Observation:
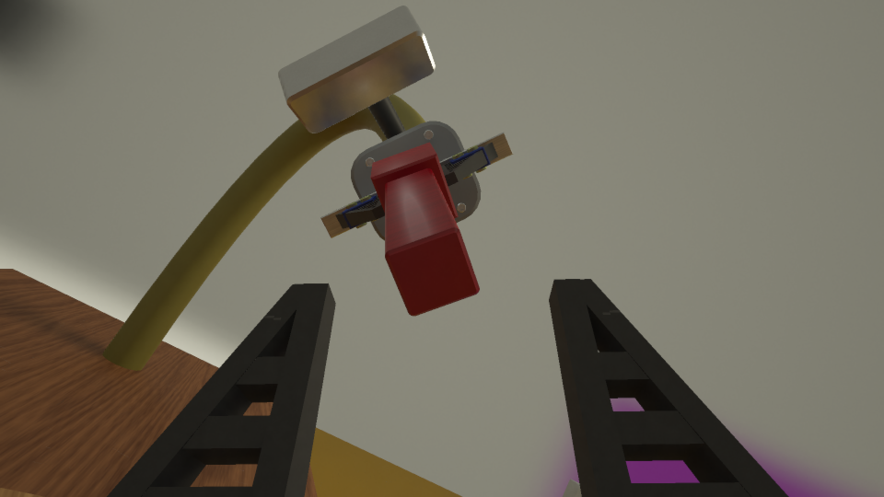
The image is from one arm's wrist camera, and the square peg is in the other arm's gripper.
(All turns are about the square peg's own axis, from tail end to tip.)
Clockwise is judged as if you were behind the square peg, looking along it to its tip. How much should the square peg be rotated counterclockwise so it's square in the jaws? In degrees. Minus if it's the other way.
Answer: -5
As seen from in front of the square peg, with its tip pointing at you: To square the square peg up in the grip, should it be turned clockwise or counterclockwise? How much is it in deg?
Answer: counterclockwise, 5 degrees
